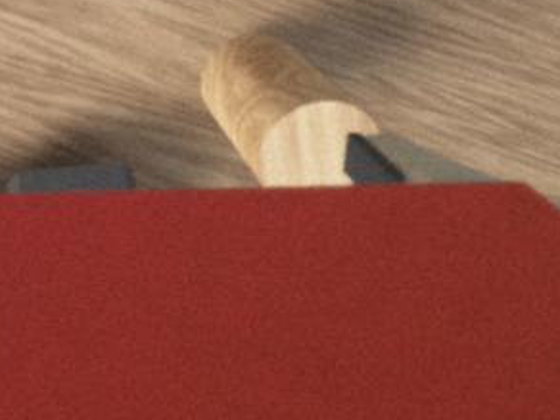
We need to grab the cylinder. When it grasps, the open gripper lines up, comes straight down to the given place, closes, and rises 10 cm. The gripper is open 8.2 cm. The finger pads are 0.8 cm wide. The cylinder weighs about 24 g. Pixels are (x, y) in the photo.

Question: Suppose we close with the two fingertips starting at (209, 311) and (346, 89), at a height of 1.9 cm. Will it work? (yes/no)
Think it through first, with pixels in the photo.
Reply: Way in: clear.
The fingers overlap it by 3.1 cm from their tips.
They only catch its edge, so the first finger pushes it aside.
Answer: no
